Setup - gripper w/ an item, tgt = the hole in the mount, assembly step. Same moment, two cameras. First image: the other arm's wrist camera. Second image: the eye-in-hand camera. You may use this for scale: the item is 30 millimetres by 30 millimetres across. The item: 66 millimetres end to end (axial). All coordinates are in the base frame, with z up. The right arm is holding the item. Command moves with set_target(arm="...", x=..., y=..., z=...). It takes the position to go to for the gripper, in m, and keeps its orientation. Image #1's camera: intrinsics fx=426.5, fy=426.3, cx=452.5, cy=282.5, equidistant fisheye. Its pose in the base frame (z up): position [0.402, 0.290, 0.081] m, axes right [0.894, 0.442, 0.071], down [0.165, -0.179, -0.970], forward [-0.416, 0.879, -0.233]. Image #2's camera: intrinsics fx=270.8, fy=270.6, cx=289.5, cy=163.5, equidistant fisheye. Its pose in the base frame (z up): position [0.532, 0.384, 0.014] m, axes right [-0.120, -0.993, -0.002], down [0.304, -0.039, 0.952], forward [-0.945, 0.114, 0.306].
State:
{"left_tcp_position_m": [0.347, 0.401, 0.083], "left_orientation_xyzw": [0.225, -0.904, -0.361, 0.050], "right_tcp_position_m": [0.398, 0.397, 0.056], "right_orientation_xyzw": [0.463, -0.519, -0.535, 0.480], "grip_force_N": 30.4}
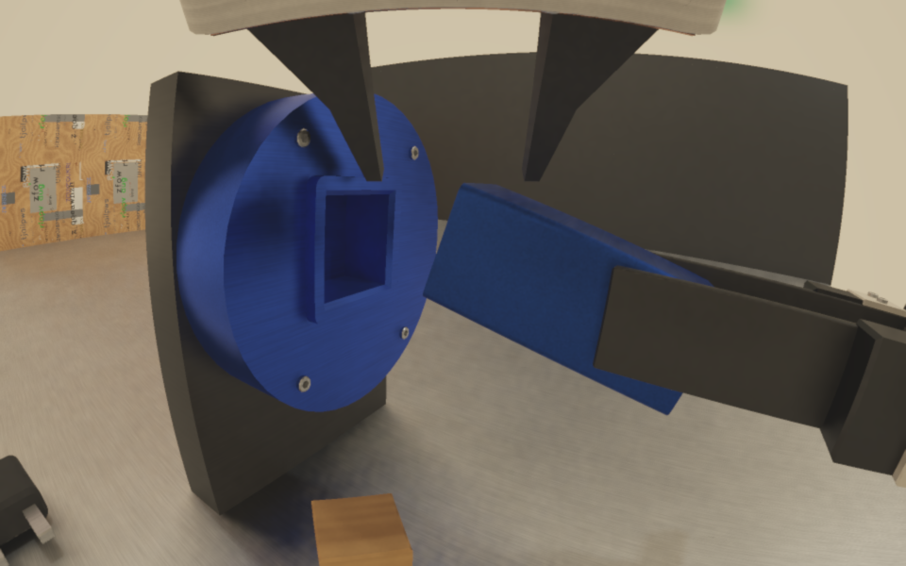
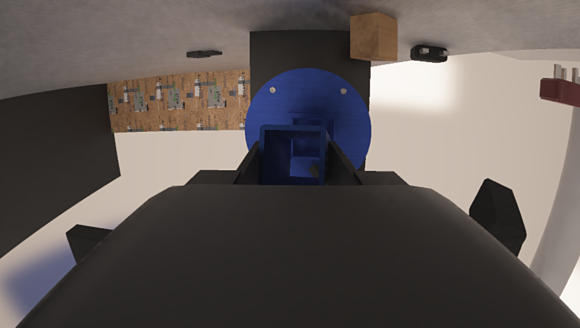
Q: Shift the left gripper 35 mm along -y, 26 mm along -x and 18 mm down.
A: set_target(arm="left", x=0.321, y=0.366, z=0.065)
